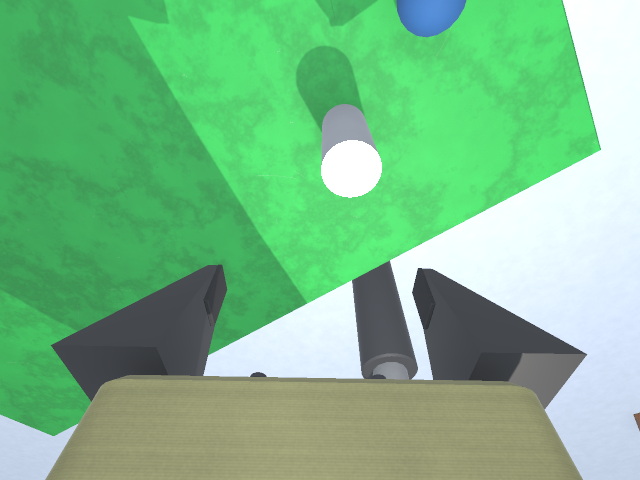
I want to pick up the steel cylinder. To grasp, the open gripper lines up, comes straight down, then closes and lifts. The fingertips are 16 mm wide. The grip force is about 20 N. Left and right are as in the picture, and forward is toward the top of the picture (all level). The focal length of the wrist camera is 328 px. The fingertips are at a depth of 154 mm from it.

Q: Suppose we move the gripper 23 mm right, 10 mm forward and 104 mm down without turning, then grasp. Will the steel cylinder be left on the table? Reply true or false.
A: true
